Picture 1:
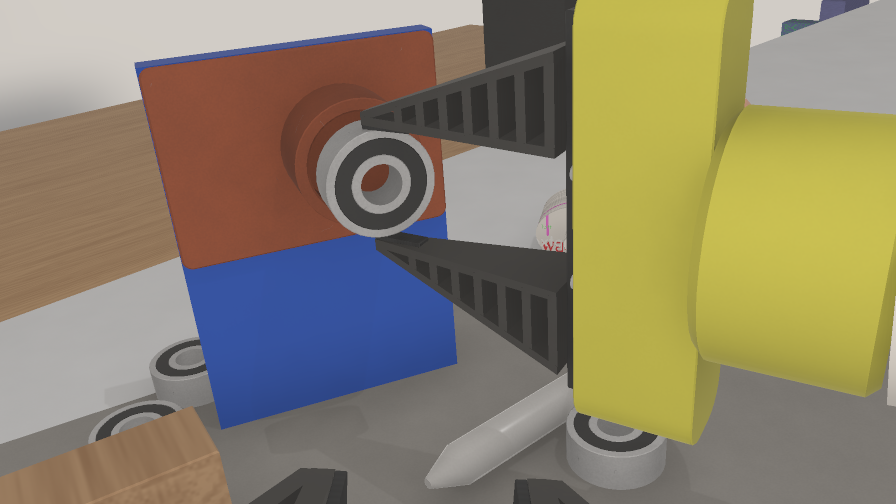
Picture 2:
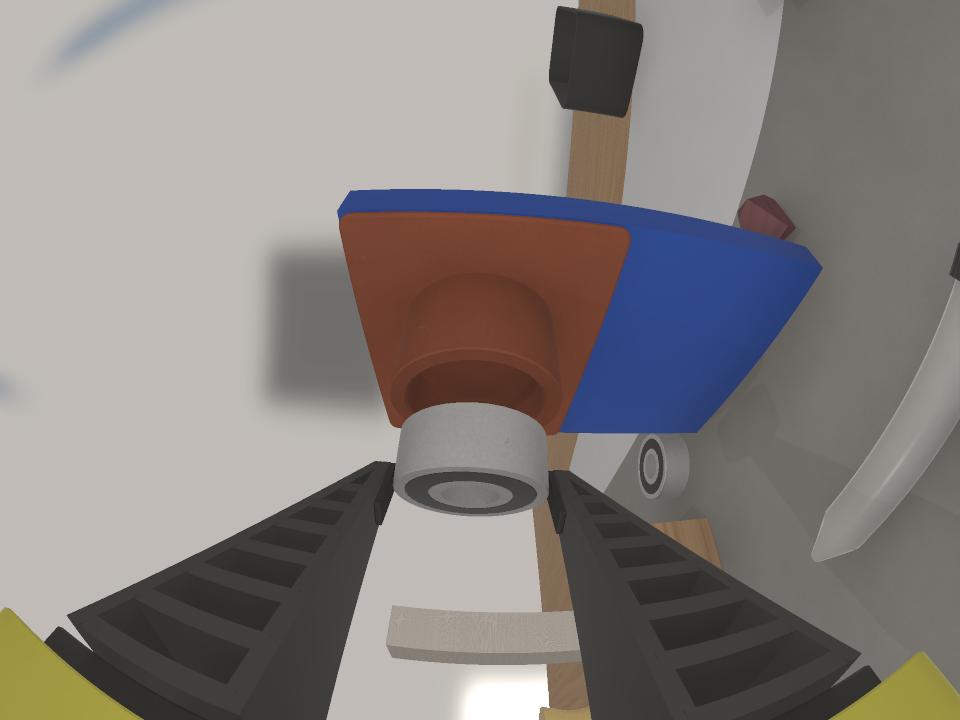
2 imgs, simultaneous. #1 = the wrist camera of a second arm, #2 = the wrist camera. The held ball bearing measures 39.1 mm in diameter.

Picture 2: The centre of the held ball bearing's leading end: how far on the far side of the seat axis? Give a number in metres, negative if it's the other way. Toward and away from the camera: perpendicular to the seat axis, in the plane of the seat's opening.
0.000
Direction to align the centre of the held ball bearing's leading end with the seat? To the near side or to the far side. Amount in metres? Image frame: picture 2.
0.000 m
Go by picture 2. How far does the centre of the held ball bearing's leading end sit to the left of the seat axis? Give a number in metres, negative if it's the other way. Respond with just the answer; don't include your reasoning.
0.000
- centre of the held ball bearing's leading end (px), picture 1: [369, 172]
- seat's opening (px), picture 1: [360, 163]
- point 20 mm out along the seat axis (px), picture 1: [376, 179]
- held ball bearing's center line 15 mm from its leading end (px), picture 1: [381, 184]
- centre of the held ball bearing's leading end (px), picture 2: [473, 441]
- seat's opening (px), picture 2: [475, 405]
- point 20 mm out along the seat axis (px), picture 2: [472, 470]
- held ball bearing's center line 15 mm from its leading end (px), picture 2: [470, 493]
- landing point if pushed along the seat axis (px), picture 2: [475, 405]
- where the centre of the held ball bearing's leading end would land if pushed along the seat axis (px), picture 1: [360, 163]
